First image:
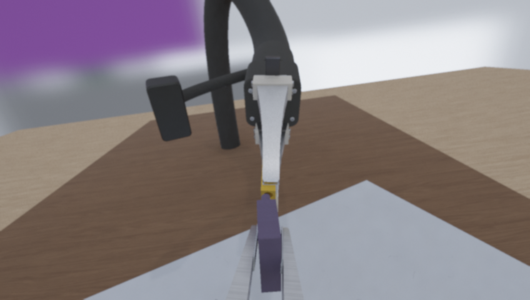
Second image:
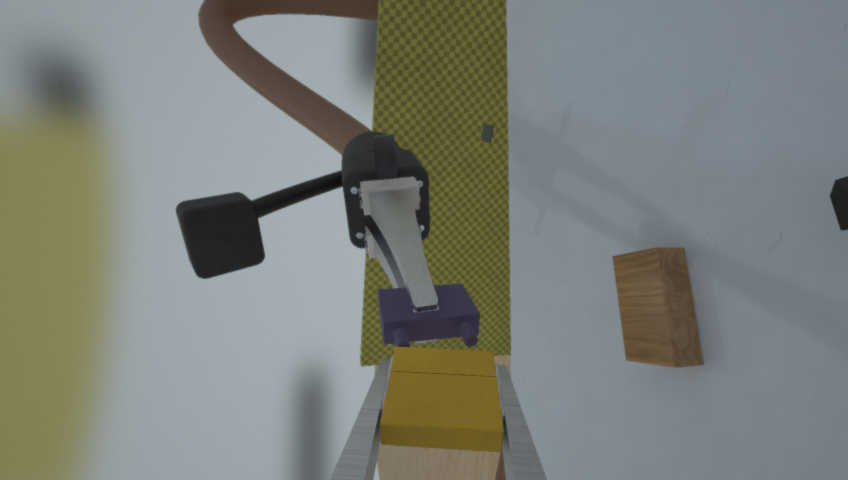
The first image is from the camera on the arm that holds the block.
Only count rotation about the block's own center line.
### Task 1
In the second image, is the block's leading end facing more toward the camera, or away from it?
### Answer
Toward
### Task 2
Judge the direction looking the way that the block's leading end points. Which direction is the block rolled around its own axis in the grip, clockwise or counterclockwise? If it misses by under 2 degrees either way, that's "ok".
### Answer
Counterclockwise
